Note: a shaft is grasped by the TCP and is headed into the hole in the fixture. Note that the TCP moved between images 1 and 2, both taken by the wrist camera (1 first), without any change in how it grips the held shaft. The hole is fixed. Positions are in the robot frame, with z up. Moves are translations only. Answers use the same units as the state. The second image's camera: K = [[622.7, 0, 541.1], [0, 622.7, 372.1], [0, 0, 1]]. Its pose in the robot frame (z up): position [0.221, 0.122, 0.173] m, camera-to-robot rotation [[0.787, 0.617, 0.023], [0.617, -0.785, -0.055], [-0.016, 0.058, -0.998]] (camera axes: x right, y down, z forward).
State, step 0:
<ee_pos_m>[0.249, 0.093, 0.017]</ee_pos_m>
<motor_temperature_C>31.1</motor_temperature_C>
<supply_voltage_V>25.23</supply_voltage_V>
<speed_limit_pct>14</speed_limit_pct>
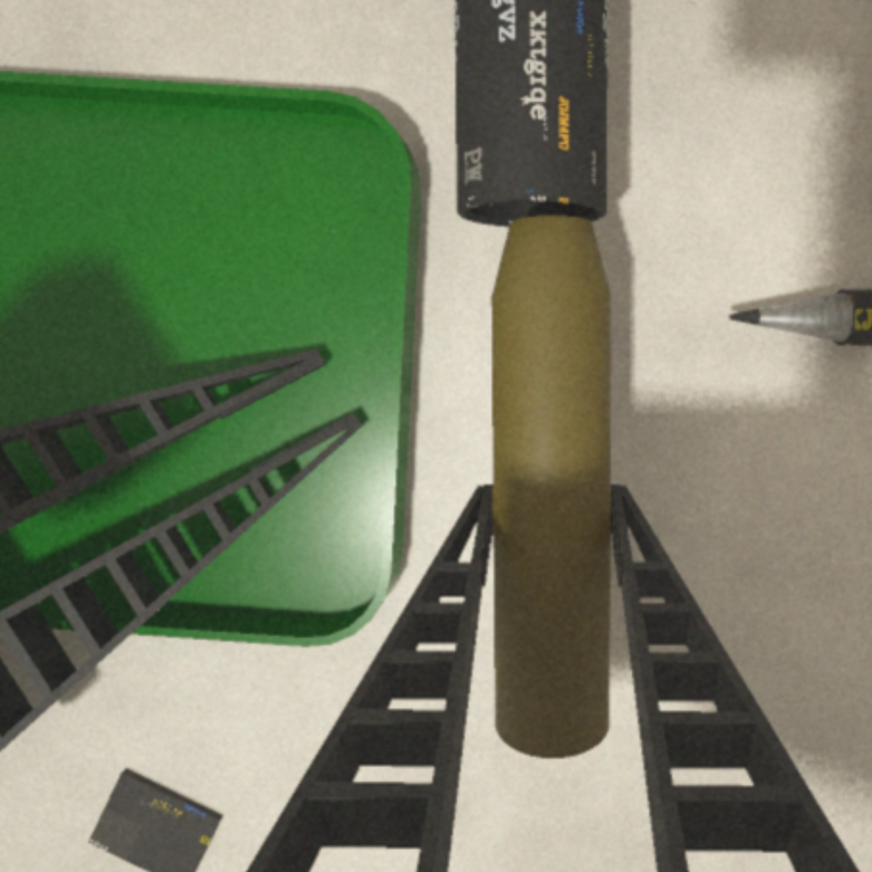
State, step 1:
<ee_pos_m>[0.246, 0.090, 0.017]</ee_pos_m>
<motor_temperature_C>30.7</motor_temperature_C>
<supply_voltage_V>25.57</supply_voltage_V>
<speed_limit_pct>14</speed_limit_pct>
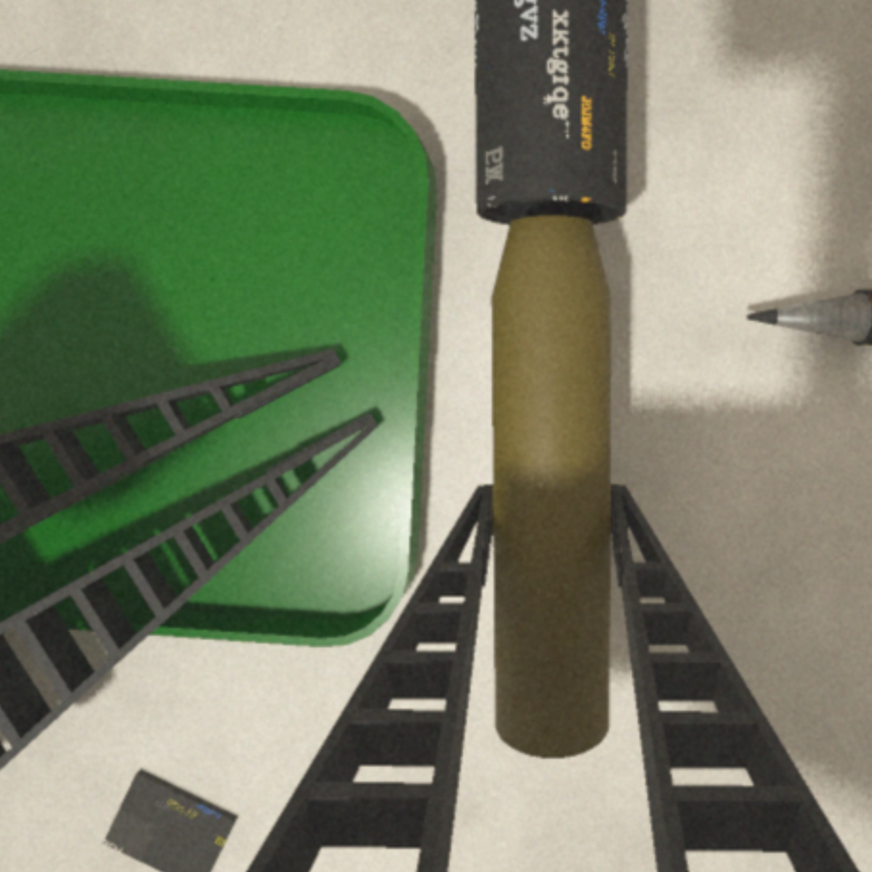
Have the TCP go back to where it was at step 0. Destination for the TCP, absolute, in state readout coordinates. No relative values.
[0.249, 0.093, 0.017]
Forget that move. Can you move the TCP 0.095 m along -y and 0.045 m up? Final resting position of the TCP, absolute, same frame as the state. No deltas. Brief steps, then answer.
Now at [0.246, 0.090, 0.017]
Move by [0.000, -0.095, 0.045]
x: 0.246 + 0.000 = 0.246
y: 0.090 - 0.095 = -0.005
z: 0.017 + 0.045 = 0.062
Answer: [0.246, -0.005, 0.062]
